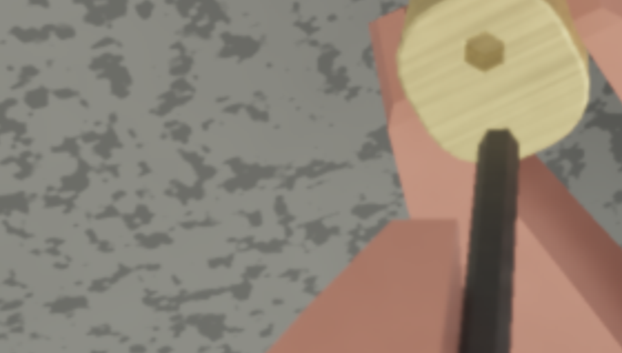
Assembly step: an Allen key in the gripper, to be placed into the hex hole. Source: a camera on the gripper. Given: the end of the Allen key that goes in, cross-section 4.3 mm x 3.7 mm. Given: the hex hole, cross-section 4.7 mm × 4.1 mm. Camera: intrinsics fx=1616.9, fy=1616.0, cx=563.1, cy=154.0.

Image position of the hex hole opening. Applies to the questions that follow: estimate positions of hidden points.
[484, 52]
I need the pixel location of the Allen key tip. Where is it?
[499, 143]
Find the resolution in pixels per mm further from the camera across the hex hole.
8.8
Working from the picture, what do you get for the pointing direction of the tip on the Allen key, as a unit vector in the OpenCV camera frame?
[0.00, -0.44, 0.90]
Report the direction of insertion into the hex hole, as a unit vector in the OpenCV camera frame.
[0.00, -0.44, 0.90]
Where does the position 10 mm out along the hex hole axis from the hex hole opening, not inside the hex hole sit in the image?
[480, 91]
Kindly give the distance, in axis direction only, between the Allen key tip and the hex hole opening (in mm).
10.6
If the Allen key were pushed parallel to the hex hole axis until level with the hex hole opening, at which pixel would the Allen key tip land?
[502, 100]
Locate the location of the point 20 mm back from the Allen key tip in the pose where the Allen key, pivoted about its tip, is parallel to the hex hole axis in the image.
[492, 241]
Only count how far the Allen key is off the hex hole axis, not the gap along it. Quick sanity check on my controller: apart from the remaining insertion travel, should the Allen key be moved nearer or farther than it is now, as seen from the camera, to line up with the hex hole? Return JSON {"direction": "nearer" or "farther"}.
{"direction": "nearer"}
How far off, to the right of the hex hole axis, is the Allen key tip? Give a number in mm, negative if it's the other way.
2.3
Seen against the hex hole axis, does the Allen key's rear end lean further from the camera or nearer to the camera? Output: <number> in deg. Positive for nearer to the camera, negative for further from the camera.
0
